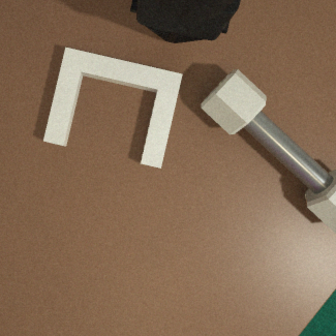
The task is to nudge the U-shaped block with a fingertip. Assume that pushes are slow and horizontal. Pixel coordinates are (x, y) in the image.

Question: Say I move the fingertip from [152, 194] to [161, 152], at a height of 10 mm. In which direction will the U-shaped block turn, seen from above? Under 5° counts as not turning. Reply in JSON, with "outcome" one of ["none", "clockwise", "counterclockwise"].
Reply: {"outcome": "counterclockwise"}
